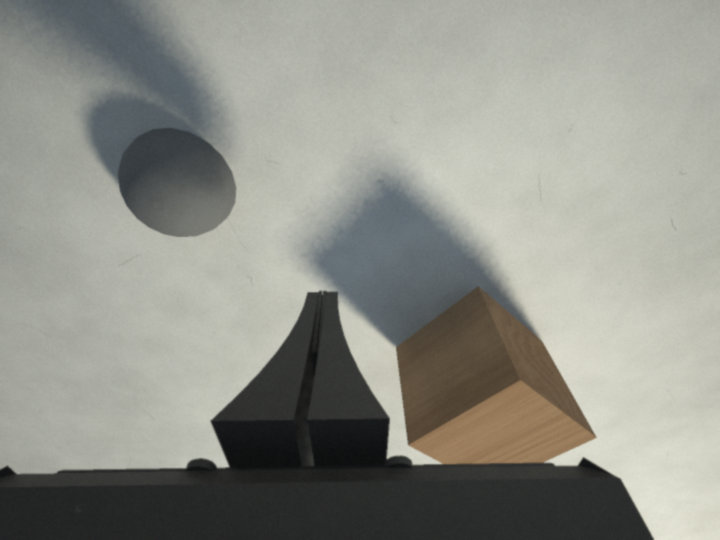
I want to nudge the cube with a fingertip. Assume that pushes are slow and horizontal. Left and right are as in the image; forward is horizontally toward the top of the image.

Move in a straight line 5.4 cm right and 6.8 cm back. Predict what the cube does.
It slides, and turns counterclockwise by about 40° (seen from above).

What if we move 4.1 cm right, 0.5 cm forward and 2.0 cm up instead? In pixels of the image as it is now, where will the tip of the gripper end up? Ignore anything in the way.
(474, 345)

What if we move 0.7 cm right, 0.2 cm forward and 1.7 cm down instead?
(346, 275)

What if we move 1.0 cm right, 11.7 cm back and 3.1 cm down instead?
(357, 434)
